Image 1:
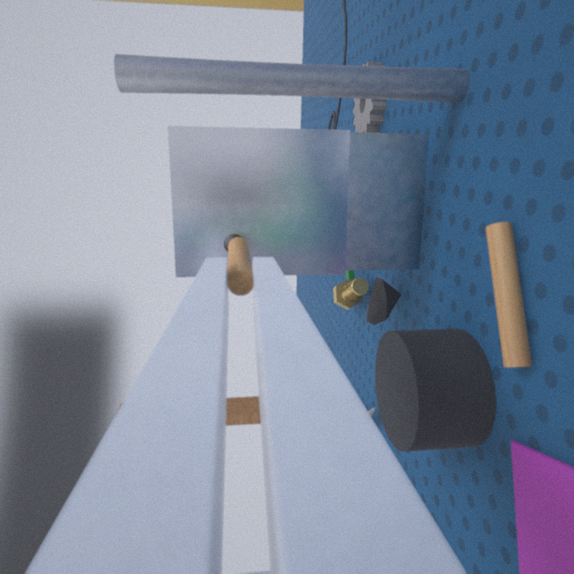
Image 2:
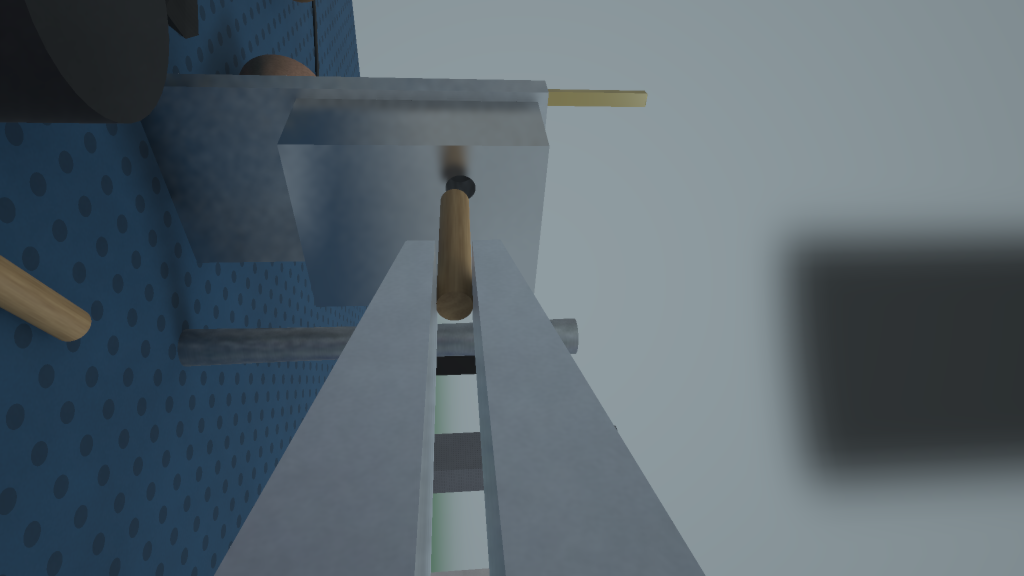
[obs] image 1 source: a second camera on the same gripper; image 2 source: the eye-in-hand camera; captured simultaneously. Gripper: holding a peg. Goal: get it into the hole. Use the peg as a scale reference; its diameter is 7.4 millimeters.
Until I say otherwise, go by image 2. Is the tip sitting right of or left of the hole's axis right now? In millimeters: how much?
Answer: 1.6 mm left

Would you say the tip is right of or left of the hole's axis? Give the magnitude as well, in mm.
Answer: 1.6 mm left

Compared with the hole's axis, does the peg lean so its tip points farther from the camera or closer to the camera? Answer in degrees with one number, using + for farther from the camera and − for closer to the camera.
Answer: 7

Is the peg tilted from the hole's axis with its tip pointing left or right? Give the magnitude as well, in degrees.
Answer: 1 degree right

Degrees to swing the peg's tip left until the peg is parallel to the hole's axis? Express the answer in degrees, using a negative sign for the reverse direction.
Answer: 1

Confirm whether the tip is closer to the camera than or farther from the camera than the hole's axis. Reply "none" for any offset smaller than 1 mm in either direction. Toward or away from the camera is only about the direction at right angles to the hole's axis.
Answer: none
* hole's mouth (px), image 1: (234, 244)
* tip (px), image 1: (238, 246)
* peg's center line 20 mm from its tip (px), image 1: (239, 260)
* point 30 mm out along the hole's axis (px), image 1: (233, 254)
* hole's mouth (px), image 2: (460, 188)
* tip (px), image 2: (454, 201)
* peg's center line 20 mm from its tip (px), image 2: (454, 242)
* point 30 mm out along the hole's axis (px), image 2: (463, 260)
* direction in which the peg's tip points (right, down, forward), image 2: [-0.09, -0.58, 0.81]
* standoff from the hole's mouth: 6.7 mm
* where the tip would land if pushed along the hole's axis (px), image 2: (454, 187)
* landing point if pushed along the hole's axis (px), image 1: (238, 244)
